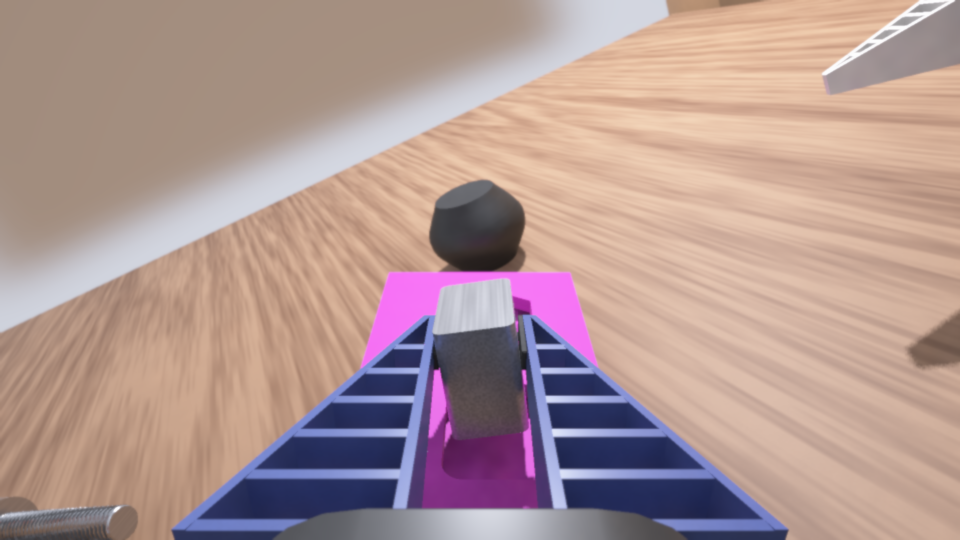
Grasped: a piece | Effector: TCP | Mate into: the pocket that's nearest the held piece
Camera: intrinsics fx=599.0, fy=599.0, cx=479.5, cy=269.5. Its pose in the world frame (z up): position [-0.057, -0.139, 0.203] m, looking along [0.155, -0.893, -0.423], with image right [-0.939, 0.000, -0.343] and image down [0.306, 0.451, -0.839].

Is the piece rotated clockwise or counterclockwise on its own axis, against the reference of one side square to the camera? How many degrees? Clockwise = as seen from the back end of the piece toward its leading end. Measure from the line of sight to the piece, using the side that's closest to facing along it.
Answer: clockwise, 5°
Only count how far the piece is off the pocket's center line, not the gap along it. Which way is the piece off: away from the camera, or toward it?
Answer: away
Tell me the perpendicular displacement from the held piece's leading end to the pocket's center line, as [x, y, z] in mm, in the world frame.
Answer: [-0.6, 3.5, -0.2]
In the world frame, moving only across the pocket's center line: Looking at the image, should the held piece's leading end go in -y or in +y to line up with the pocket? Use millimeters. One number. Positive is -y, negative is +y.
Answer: -3.5
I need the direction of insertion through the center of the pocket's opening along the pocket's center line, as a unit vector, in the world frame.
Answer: [0.34, 0.00, -0.94]
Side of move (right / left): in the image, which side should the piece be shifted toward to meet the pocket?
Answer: Right
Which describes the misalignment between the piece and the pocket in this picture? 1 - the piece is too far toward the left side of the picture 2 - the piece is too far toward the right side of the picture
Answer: 1
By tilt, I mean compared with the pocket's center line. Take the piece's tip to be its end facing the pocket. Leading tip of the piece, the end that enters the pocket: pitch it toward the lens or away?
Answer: Away
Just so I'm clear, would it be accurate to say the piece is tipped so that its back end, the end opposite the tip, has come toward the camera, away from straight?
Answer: No
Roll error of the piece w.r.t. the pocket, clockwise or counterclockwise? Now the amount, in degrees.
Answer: 0°
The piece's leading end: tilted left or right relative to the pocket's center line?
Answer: right
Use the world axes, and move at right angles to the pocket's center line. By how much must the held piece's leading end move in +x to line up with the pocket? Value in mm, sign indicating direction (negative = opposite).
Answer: -0.6
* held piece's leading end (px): [490, 402]
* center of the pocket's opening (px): [492, 426]
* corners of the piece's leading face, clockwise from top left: [457, 377], [522, 369], [529, 431], [451, 441]
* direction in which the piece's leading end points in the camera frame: [0.15, 0.93, 0.33]
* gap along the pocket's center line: 5.4 mm
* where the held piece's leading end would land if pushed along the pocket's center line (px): [490, 417]
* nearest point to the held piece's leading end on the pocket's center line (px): [492, 410]
